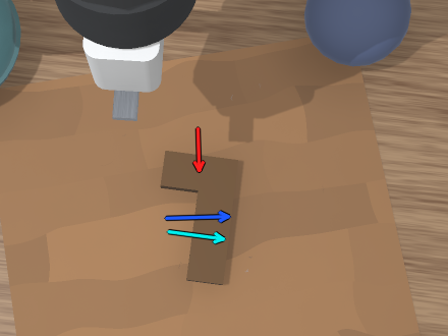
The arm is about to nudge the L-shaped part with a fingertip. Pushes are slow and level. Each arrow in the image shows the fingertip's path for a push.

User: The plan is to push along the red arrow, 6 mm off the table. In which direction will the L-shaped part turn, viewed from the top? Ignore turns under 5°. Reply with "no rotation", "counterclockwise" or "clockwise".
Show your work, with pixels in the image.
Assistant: The push goes from (197, 128) to (199, 170).
In the image, it goes mostly down.
The center of mass is at (205, 208).
The push's line passes through the center of mass.
Pushing down, through the center of mass, slides it with almost no turn.
Answer: no rotation
